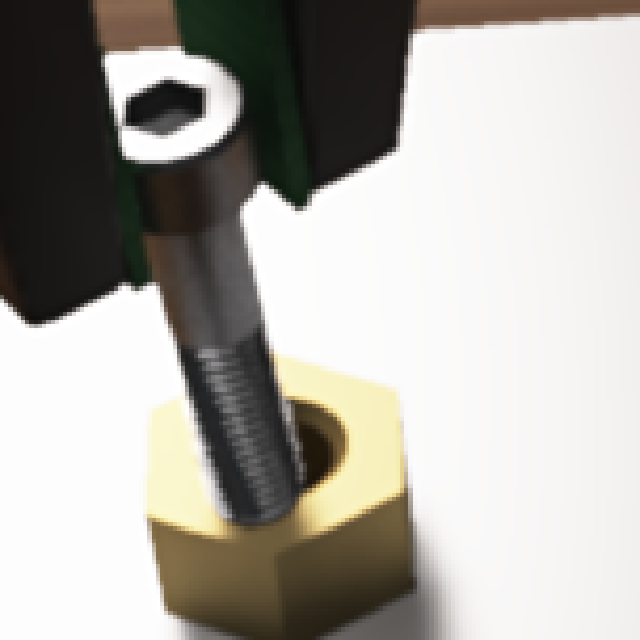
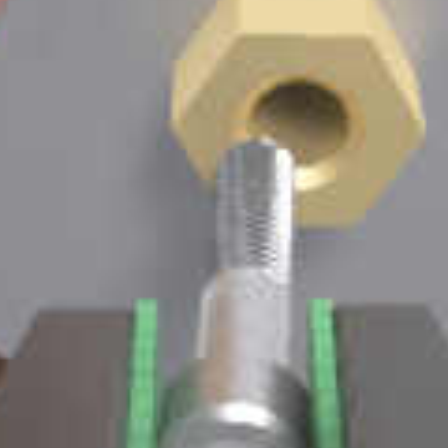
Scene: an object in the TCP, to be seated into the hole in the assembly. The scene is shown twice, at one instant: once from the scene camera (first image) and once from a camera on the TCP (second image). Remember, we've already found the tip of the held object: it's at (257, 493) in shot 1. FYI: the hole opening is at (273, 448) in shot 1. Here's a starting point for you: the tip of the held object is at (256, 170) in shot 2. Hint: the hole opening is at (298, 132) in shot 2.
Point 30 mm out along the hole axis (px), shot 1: (214, 73)
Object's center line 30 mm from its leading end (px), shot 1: (172, 137)
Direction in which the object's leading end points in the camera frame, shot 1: [0.03, 0.70, 0.71]
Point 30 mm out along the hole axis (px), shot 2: (317, 393)
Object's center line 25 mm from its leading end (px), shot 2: (238, 391)
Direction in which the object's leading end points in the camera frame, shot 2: [0.07, -0.58, 0.81]
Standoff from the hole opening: 0.3 mm
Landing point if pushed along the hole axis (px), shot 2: (256, 168)
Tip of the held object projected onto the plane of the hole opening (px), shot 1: (257, 497)
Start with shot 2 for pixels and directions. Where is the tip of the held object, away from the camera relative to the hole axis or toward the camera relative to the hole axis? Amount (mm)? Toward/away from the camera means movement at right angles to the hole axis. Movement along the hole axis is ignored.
Away, 2.8 mm
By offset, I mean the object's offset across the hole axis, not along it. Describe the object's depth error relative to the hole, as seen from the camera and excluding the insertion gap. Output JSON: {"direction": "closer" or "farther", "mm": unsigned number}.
{"direction": "farther", "mm": 2.8}
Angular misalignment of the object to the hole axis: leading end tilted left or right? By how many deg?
Right, 4°
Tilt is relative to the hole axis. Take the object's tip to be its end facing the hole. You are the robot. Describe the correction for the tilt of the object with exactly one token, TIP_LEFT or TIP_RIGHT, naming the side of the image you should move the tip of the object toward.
TIP_LEFT
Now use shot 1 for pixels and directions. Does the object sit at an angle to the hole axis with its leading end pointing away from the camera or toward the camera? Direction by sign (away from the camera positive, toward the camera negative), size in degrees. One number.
+3
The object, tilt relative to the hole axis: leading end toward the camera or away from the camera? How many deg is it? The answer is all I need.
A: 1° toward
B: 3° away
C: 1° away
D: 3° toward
B
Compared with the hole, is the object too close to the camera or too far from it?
Too close
